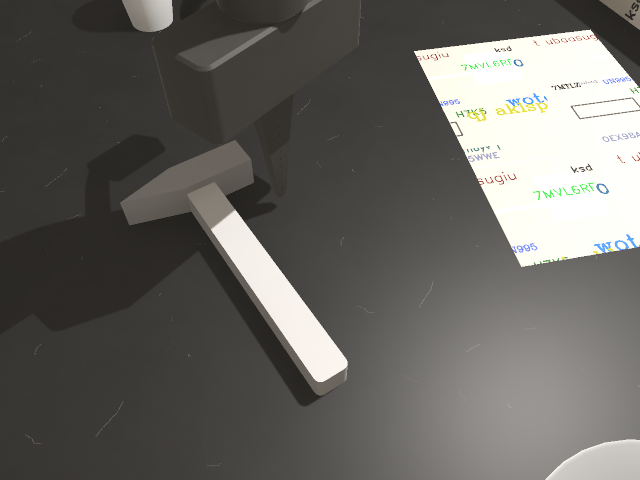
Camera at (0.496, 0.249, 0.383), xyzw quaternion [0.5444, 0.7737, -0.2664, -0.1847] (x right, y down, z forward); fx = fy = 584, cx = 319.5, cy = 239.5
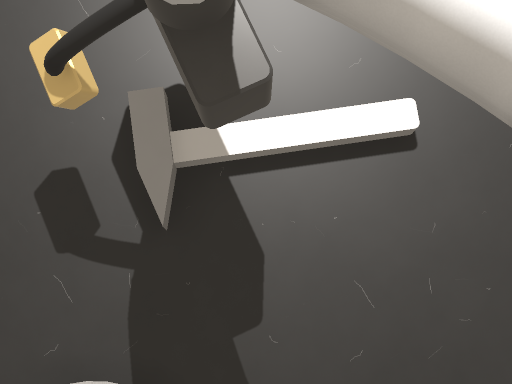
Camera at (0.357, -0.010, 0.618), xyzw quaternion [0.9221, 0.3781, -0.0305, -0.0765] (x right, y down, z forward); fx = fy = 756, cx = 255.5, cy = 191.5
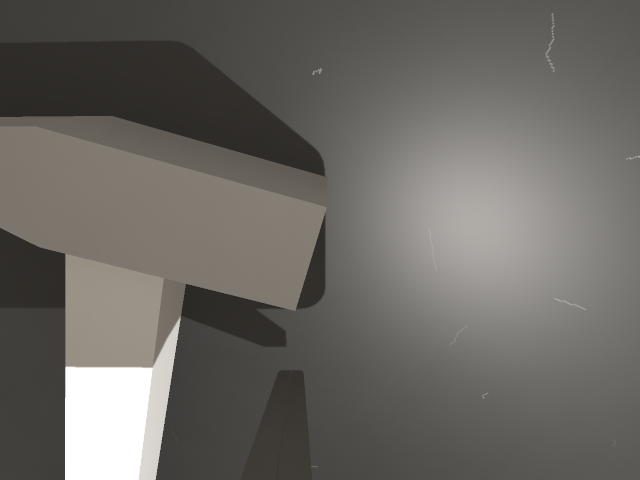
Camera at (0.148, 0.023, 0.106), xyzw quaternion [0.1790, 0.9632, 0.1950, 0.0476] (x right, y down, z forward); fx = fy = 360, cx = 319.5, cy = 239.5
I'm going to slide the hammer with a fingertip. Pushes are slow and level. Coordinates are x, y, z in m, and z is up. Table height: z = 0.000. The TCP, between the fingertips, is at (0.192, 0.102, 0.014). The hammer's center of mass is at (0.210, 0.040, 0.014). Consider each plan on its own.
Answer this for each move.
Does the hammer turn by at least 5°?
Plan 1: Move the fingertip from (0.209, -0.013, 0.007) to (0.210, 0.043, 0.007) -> No.
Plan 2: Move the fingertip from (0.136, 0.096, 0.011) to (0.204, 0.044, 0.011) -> No.
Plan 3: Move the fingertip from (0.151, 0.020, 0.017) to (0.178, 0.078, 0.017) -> Yes.
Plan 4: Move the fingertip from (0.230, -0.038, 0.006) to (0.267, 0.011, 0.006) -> Yes.
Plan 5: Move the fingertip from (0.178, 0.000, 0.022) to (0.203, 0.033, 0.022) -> No.
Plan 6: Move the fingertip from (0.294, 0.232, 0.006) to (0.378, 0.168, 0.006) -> Yes.
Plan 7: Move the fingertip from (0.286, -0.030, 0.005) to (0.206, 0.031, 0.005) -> Yes.
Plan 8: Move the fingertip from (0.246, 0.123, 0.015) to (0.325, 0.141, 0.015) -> Yes.
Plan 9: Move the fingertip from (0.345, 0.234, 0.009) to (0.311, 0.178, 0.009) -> No.
